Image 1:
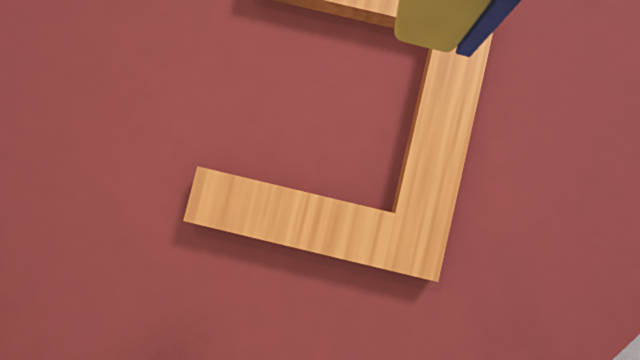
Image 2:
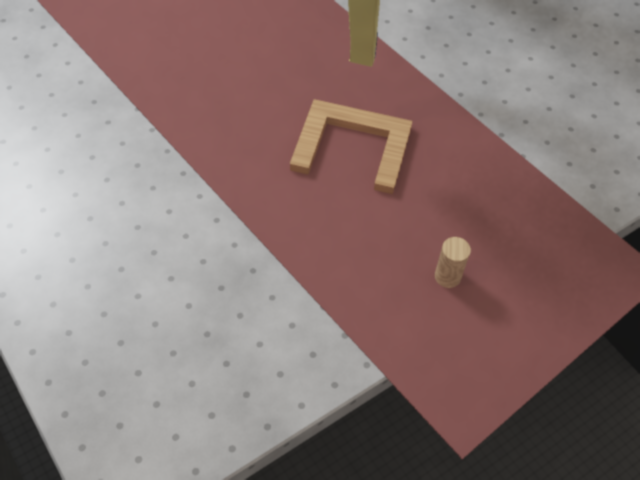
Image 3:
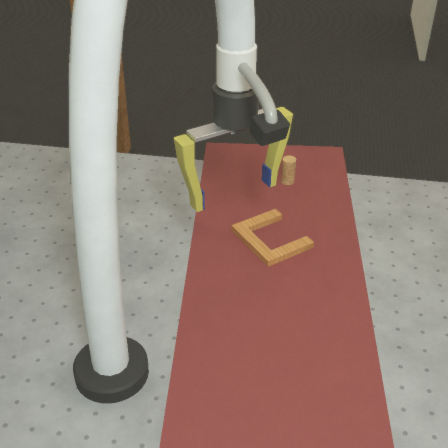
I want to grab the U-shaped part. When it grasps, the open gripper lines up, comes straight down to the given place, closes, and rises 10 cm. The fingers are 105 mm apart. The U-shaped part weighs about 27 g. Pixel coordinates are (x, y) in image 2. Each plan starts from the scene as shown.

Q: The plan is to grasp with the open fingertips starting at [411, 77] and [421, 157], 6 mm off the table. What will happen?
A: A finger catches its edge, and pushes it aside.

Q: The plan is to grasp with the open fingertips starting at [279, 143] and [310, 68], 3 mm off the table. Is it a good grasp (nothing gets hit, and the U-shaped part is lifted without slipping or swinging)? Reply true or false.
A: false

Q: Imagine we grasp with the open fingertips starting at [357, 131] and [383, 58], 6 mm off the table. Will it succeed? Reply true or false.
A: true

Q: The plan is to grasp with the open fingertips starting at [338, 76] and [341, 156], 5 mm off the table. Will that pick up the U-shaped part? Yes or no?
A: Yes

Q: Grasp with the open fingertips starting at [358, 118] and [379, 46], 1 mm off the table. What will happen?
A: A finger hits the U-shaped part on the way in.

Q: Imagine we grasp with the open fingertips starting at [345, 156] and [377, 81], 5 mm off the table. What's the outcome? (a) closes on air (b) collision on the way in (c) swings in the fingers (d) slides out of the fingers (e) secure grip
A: e

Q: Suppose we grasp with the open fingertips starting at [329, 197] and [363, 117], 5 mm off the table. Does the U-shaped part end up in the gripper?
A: No.

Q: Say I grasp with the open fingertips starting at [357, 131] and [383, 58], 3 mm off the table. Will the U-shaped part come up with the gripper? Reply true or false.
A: true

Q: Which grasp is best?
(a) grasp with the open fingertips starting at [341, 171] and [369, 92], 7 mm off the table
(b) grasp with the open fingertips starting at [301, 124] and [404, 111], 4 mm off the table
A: (a)
